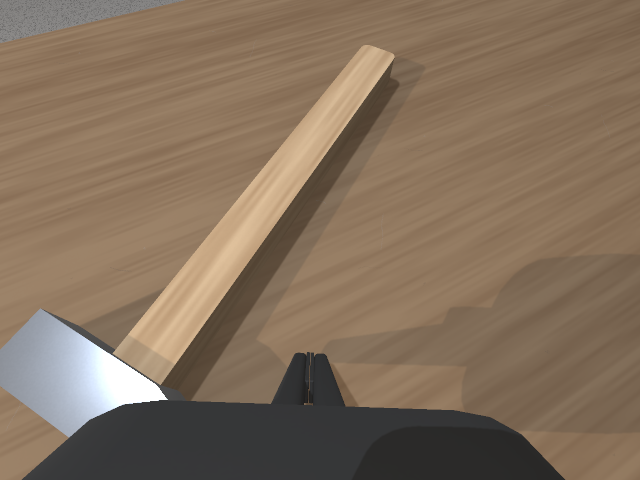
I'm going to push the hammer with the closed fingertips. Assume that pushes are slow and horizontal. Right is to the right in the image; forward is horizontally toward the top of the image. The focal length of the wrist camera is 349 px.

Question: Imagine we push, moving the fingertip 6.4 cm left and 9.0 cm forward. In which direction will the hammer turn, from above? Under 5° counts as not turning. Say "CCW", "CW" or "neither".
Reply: CCW
